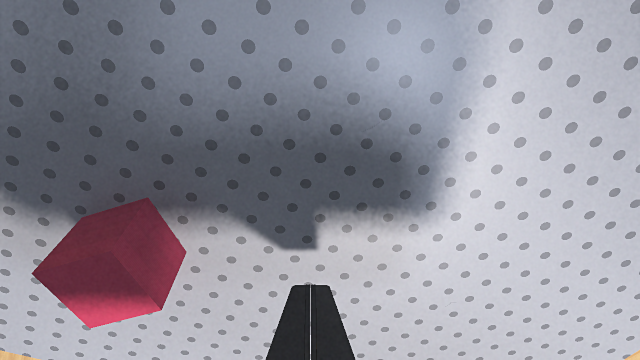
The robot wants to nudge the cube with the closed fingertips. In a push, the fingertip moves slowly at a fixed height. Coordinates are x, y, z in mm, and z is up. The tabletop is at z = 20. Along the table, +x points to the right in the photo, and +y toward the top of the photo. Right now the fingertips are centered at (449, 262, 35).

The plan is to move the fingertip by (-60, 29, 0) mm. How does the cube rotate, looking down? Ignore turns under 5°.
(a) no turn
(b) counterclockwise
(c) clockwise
b
